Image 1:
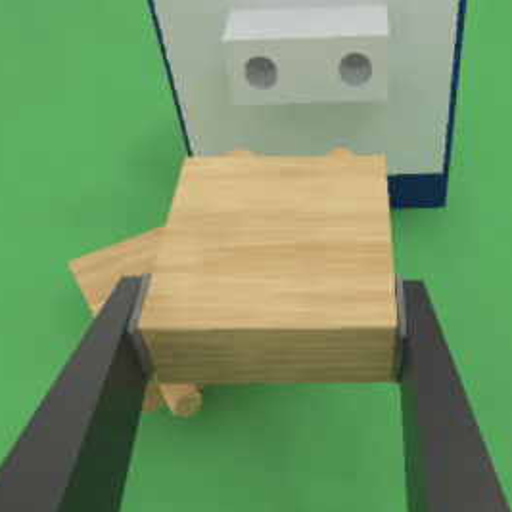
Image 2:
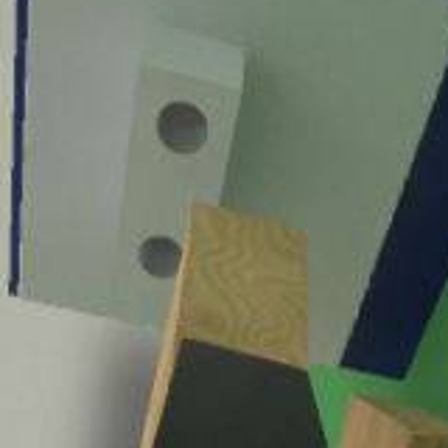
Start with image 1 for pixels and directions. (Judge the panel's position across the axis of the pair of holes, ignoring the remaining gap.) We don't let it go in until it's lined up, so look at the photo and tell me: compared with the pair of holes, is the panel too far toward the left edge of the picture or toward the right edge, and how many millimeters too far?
Toward the left edge, 2.4 mm
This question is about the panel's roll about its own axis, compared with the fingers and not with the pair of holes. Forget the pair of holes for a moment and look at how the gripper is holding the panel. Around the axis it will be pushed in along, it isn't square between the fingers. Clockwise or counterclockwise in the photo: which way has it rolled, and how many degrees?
counterclockwise, 1.6 degrees
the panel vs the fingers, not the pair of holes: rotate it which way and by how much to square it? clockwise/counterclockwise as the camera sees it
clockwise, 1.6°
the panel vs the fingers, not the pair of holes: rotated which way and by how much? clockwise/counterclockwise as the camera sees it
counterclockwise, 1.6°
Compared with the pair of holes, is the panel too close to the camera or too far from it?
Too far
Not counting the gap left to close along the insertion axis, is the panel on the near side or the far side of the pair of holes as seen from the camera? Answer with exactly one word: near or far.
far
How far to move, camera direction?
11.1 mm toward the camera.
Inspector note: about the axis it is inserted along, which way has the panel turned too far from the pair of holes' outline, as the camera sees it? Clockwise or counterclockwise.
clockwise
